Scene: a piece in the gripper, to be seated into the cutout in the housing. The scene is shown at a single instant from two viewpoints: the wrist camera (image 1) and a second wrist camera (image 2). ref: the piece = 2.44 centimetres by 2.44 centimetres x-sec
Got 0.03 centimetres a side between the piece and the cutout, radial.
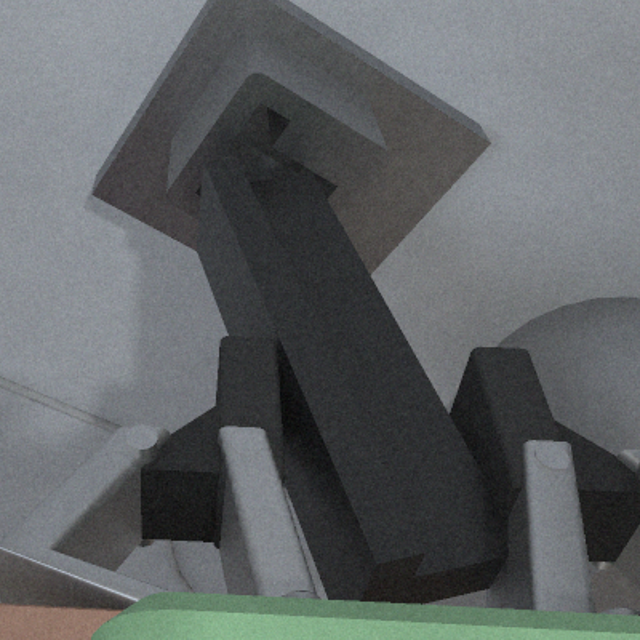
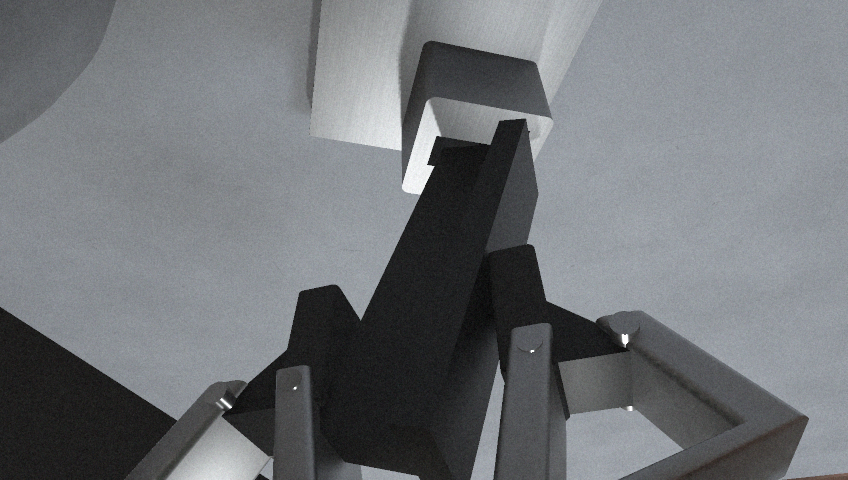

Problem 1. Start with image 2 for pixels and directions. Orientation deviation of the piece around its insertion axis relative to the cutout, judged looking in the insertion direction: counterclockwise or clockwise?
counterclockwise
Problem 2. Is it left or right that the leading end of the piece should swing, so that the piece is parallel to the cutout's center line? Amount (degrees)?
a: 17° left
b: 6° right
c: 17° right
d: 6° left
a
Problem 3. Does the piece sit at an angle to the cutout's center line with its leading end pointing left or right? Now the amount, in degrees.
Right, 17°
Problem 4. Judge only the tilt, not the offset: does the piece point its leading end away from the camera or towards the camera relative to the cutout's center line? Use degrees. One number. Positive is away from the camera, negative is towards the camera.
+9
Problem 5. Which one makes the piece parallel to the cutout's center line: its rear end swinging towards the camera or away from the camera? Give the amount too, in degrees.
Away, 9°
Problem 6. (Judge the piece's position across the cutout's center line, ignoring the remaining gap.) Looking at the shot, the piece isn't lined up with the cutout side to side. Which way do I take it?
Left
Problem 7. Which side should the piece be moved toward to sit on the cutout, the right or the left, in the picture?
left
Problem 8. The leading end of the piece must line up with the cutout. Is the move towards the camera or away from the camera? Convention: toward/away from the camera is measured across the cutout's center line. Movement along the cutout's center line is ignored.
Away
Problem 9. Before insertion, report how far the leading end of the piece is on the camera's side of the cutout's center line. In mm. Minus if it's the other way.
+3.1
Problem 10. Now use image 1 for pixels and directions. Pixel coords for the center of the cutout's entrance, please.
(275,177)
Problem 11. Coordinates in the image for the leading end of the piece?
(255,200)
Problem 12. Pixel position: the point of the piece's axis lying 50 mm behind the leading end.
(342,385)
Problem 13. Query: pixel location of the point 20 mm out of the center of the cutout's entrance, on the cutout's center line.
(281,225)
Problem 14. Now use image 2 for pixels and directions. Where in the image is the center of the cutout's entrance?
(473,157)
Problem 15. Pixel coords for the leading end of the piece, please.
(488,160)
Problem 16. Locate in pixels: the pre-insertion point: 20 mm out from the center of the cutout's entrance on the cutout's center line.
(480,208)
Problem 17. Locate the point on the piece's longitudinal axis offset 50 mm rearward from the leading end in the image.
(439,295)
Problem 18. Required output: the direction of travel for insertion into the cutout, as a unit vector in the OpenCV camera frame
[-0.03, -0.78, 0.62]
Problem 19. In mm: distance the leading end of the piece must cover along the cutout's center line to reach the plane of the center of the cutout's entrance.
5.7 mm
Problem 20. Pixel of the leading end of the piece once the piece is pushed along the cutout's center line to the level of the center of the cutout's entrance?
(486,147)
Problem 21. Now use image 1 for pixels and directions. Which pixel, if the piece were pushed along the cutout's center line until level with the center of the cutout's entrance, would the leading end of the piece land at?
(254,187)
